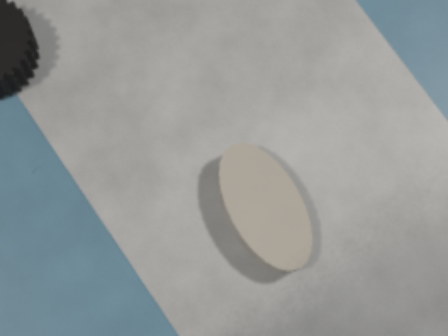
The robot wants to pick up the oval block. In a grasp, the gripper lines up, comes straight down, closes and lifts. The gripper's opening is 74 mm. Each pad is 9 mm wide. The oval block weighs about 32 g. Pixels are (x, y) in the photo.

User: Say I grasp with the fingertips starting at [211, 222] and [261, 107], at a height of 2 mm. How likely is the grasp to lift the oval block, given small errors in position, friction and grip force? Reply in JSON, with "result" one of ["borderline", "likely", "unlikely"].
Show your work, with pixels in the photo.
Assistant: Way in: clear.
The fingers overlap it by 12 mm from their tips.
They meet a corner or a slope.
That's too steep for friction to hold.
Answer: {"result": "unlikely"}
